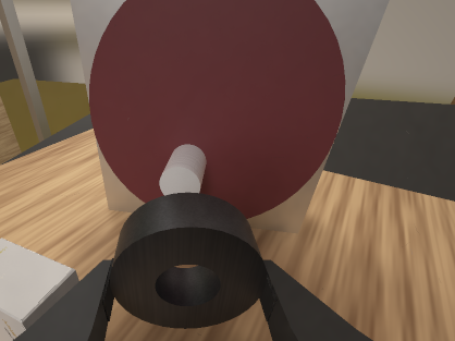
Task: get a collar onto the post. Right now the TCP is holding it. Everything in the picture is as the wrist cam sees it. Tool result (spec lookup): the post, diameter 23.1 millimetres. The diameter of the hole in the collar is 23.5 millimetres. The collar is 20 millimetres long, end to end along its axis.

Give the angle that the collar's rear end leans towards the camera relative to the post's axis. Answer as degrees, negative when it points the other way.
3
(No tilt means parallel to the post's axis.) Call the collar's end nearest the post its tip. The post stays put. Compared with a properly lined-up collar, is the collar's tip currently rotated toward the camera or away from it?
The tip is rotated 3° away from the camera.
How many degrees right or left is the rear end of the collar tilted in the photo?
11° right.
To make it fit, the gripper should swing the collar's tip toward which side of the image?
Right
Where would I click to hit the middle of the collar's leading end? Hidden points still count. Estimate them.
(185, 248)
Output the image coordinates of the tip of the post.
(179, 185)
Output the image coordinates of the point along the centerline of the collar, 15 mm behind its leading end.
(187, 277)
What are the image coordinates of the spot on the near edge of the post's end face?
(184, 167)
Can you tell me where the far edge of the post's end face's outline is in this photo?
(175, 202)
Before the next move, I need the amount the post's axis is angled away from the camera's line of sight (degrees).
32°
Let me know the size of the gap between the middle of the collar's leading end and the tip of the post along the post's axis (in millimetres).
46.4 mm
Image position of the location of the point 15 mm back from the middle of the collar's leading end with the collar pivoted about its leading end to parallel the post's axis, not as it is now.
(179, 276)
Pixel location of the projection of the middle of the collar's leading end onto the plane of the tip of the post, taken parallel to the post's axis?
(199, 190)
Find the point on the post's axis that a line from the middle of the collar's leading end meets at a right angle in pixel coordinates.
(159, 242)
